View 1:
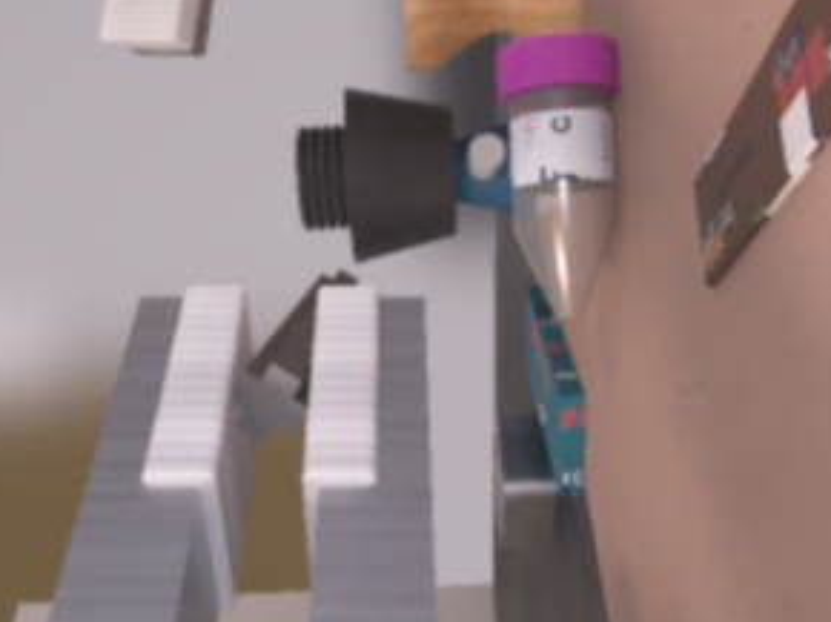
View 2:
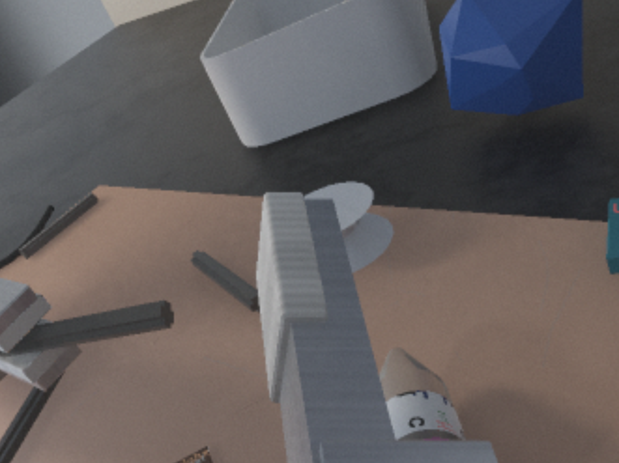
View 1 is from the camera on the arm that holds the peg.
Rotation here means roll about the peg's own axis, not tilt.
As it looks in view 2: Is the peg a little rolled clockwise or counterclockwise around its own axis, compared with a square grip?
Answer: Counterclockwise

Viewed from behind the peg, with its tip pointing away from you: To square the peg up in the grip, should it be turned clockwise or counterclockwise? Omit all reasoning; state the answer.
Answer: Counterclockwise

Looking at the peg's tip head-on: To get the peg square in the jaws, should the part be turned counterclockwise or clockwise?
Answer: Clockwise
